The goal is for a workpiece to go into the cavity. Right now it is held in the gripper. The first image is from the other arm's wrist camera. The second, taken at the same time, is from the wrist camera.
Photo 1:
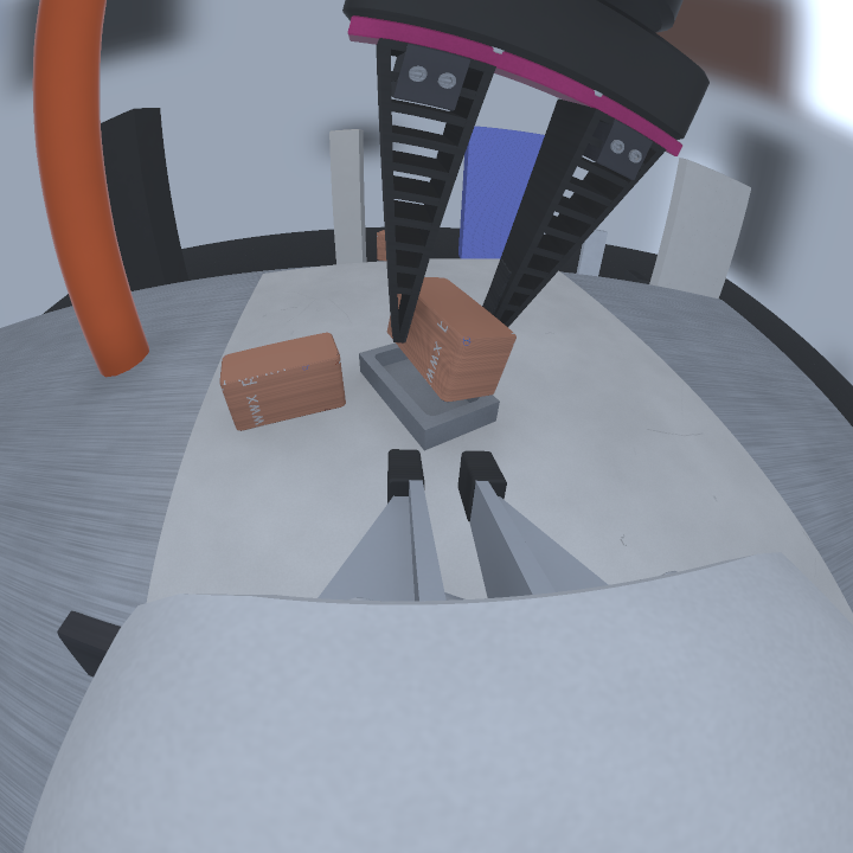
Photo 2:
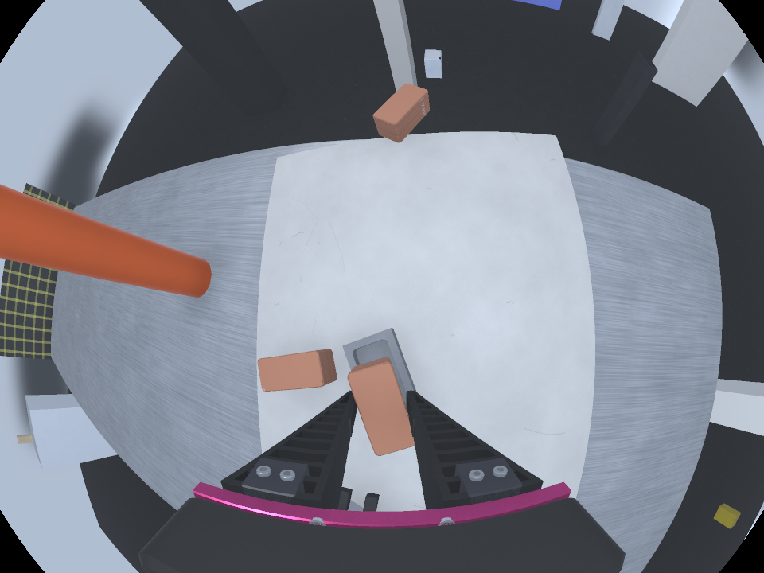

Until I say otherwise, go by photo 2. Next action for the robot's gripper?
Tilt the workpiece's back end 11° left, pivoting on its leading end. Turn it 2° counterclockwise, as seen from its back end. Shift the workpiece 4 mm left and 11 mm up in the image. Then slide it straight in.
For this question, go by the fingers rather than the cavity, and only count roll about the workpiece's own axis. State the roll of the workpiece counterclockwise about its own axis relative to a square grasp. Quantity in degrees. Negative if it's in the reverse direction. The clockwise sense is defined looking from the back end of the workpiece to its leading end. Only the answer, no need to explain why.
+18
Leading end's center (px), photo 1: (437, 360)
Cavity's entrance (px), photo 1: (423, 374)
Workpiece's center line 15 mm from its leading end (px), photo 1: (445, 331)
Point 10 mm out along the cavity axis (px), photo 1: (424, 357)
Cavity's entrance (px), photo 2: (381, 380)
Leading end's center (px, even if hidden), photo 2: (382, 399)
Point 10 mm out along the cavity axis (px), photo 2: (378, 383)
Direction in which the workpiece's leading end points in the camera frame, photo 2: [0.00, 0.15, 0.99]
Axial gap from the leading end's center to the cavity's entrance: 15 mm
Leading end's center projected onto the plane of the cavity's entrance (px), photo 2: (386, 394)
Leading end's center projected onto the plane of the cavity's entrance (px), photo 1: (435, 386)
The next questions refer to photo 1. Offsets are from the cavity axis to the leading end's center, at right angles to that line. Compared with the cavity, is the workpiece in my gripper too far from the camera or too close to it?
It's too close to the camera.
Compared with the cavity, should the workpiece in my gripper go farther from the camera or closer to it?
It should go farther from the camera.
